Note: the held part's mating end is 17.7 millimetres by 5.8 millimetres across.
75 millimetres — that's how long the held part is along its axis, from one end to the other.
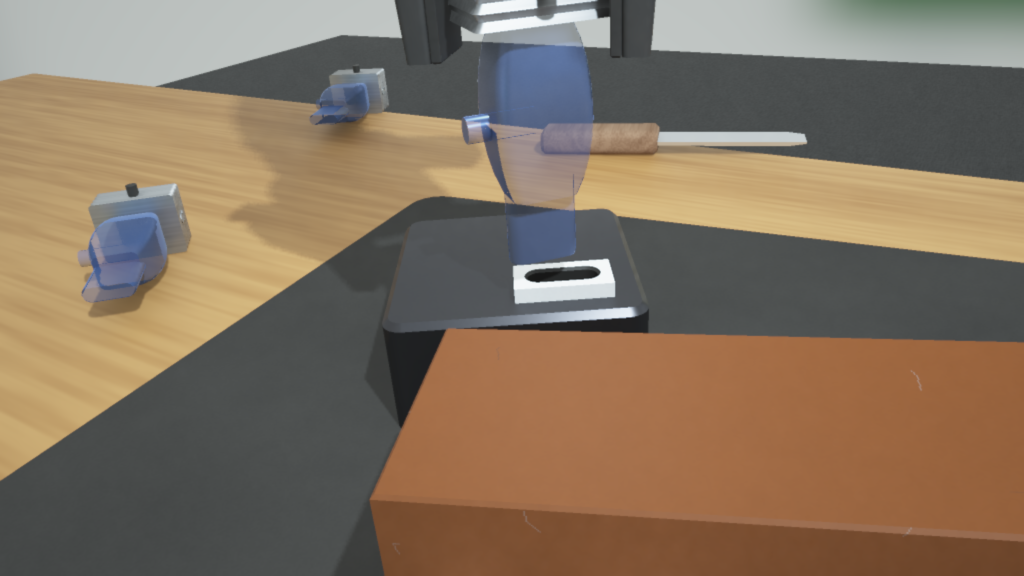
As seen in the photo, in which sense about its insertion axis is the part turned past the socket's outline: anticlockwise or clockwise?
anticlockwise

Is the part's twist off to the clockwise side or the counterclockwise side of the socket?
counterclockwise

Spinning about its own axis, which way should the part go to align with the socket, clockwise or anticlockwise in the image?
It should go clockwise.

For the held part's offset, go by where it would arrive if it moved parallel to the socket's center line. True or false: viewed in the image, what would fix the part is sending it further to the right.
True

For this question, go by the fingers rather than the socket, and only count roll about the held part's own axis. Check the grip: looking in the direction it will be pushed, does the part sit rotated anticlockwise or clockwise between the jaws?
It sits rotated anticlockwise between the jaws.

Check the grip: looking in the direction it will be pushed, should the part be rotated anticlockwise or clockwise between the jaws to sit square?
It should be rotated clockwise between the jaws.

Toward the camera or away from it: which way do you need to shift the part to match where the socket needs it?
Away
